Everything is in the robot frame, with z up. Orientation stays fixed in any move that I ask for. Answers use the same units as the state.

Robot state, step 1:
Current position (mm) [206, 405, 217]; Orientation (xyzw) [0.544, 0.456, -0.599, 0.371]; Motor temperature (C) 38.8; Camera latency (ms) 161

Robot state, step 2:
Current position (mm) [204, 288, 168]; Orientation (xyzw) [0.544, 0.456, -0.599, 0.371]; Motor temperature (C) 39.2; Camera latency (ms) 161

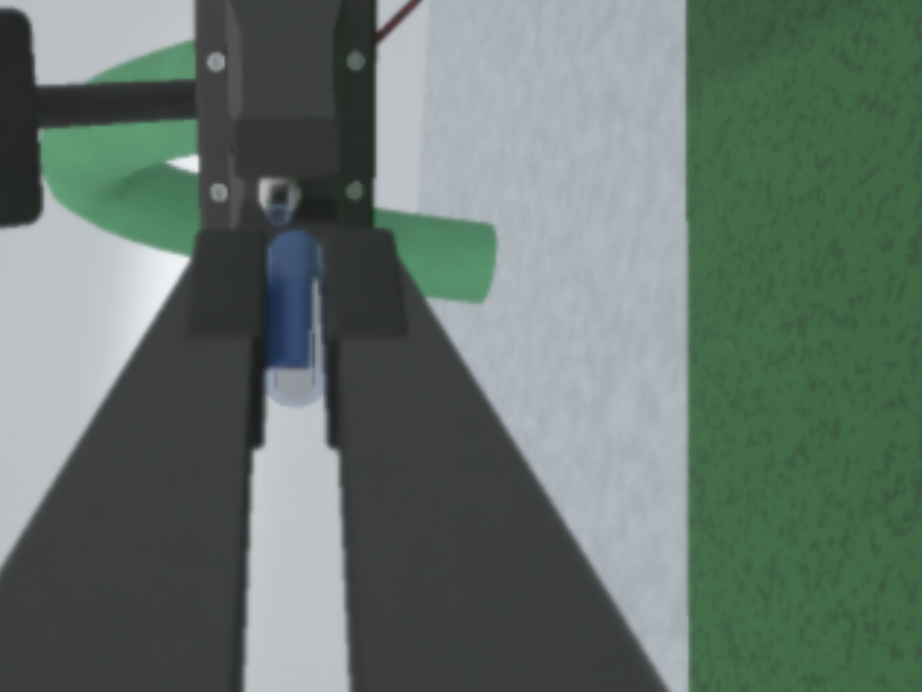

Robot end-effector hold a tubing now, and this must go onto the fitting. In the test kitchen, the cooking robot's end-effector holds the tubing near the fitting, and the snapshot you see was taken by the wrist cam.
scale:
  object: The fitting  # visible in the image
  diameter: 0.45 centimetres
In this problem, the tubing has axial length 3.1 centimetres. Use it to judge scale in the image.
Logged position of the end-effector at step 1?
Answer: [206, 405, 217]
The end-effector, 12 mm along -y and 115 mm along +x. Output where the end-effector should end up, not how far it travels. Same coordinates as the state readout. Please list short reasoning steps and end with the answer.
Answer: Now at [204, 288, 168]
Move by [115, -12, 0]
x: 204 + 115 = 319
y: 288 - 12 = 276
z: 168 + 0 = 168
Final answer: [319, 276, 168]
